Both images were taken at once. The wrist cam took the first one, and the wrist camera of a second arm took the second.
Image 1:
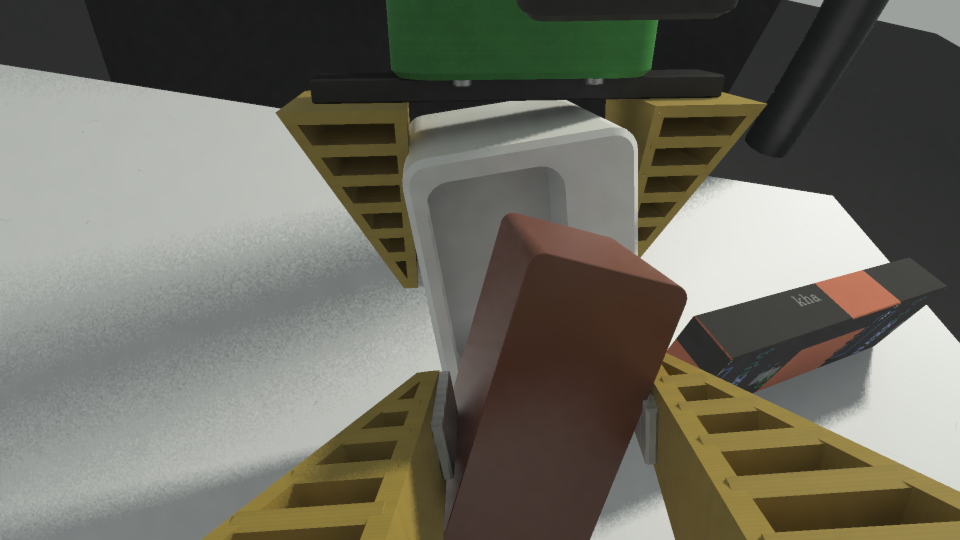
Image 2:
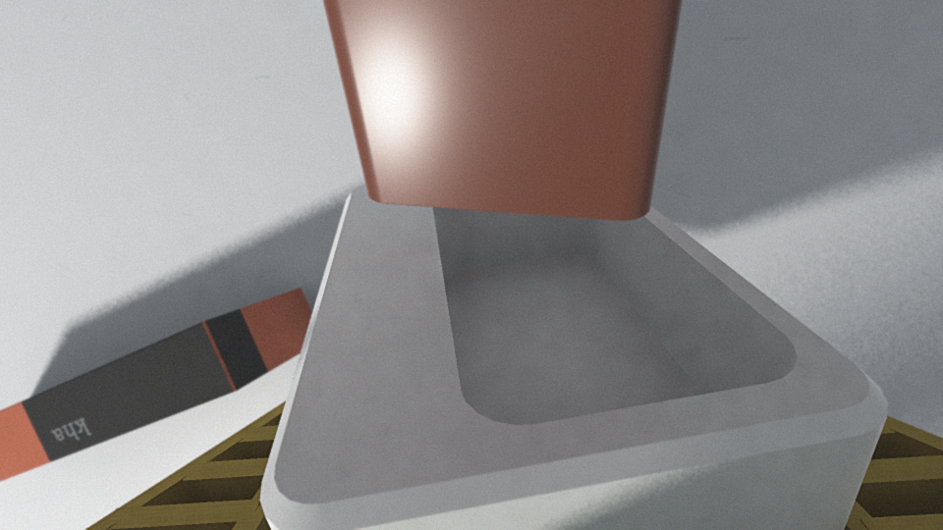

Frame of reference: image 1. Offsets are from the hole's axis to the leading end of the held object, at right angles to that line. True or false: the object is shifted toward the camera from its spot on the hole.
False
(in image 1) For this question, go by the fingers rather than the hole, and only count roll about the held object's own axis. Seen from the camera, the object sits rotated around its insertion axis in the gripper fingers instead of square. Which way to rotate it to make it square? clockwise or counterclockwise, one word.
counterclockwise
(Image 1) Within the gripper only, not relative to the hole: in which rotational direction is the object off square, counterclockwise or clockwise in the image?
Clockwise
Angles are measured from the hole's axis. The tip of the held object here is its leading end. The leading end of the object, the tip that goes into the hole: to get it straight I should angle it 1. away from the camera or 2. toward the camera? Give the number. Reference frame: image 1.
2
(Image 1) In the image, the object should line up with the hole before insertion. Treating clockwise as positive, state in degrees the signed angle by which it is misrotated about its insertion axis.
+24°
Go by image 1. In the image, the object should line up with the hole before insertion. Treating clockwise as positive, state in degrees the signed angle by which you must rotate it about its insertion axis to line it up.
-24°
